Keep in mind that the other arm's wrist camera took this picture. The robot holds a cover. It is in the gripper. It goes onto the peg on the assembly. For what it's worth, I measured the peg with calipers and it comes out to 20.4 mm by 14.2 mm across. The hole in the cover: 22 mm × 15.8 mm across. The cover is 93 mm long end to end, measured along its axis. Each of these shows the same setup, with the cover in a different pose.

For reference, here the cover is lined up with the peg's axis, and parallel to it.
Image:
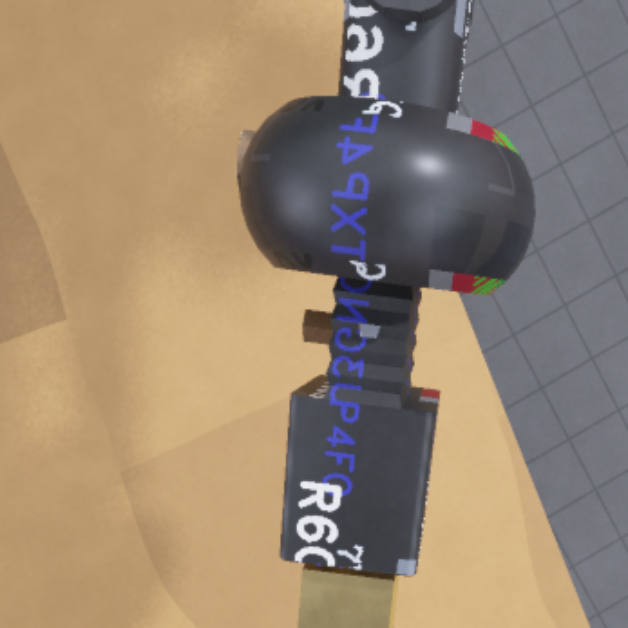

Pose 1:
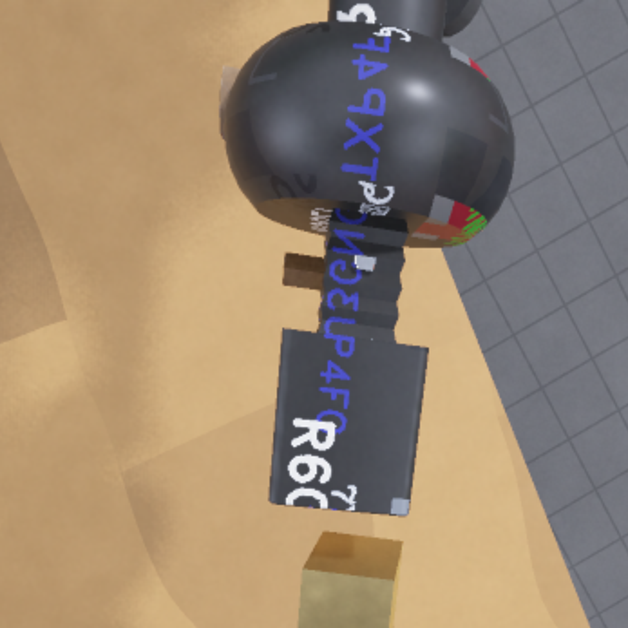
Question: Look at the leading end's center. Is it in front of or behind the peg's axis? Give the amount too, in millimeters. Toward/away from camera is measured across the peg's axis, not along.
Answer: behind, 0.6 mm
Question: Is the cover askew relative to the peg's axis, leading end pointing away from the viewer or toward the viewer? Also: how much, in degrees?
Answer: toward, 5.0°
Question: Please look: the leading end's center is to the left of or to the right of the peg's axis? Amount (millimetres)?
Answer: left, 4.1 mm
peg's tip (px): (356, 554)
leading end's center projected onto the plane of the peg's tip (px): (331, 550)
